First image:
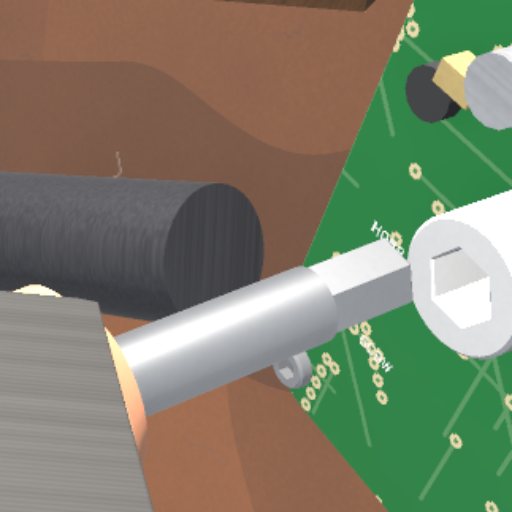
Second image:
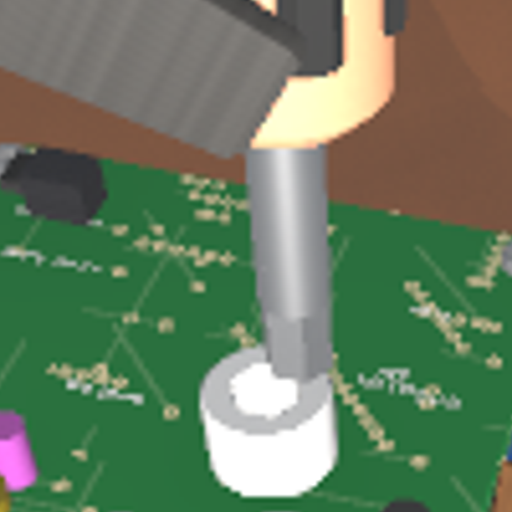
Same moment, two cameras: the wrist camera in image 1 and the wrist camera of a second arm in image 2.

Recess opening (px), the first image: (459, 288)
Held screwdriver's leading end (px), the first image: (390, 272)
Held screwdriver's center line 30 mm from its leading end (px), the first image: (138, 373)
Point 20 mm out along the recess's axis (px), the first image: (303, 347)
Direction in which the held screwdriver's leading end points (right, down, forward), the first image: [0.88, -0.30, 0.37]
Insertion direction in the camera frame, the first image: [0.87, -0.26, 0.42]
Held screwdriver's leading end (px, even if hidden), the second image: (299, 363)
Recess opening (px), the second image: (266, 389)
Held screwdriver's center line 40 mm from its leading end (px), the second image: (277, 49)
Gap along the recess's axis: 5.4 mm
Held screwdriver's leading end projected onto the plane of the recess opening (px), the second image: (302, 397)
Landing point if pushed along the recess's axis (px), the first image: (431, 258)
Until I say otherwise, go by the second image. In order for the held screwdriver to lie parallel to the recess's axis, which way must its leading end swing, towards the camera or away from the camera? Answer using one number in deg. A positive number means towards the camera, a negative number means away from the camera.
-3.0
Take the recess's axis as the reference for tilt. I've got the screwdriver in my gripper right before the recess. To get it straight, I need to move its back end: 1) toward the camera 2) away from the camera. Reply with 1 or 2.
1
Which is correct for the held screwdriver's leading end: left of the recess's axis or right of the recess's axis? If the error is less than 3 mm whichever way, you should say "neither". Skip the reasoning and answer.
Right
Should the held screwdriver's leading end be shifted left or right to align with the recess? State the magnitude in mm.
Left, 4.0 mm
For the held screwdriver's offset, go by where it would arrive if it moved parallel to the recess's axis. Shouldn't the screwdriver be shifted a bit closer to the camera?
No
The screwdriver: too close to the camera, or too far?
Too close
